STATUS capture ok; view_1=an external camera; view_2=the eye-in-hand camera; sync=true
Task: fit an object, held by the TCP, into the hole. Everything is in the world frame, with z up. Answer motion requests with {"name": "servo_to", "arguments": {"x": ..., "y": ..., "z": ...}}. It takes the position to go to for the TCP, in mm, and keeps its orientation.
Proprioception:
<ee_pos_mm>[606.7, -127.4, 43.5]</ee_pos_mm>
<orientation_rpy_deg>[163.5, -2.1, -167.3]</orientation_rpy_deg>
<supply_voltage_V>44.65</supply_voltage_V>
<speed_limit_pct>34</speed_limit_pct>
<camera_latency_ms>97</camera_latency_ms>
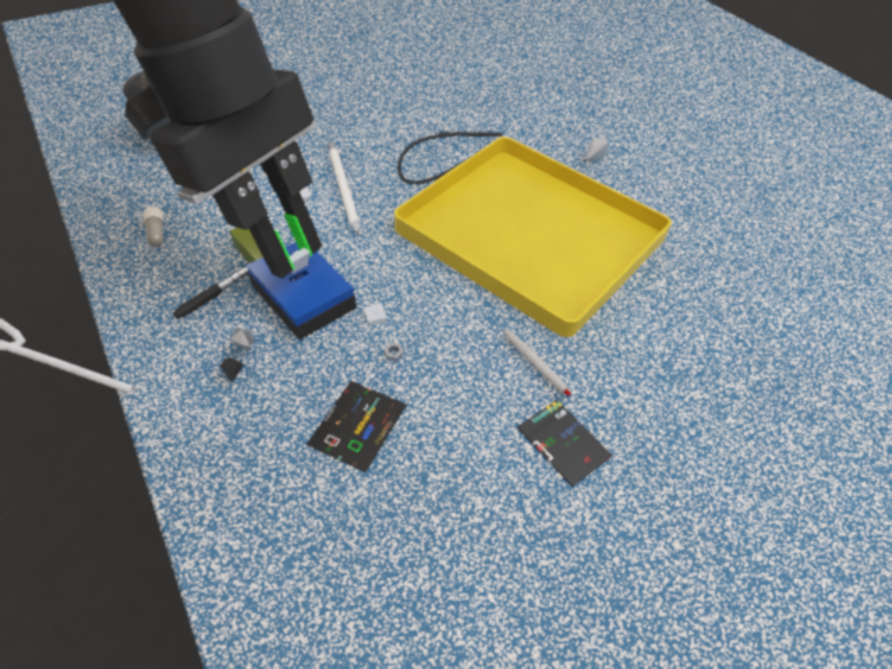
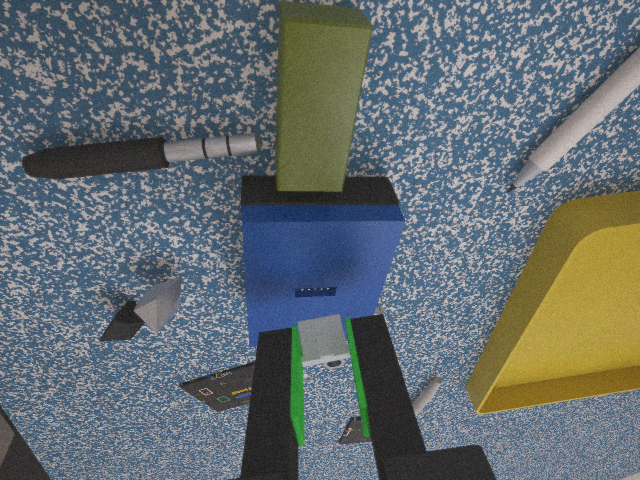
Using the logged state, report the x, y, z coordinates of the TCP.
[606.7, -127.4, 43.5]
